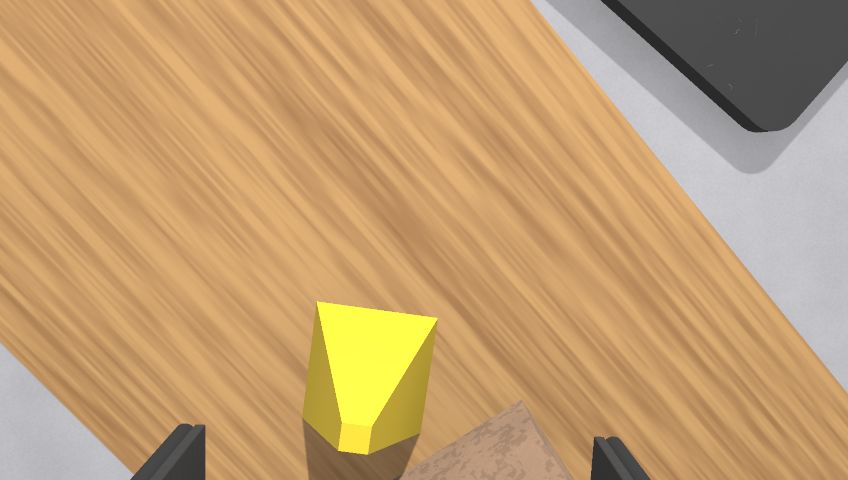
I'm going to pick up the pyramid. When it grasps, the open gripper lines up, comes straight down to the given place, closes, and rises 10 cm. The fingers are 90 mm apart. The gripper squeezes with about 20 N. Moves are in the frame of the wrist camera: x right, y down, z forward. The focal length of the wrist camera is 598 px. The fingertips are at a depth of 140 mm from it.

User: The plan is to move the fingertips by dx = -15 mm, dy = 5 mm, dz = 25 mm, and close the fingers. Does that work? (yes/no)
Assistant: yes

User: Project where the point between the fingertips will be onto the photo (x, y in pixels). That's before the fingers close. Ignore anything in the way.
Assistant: (349, 450)
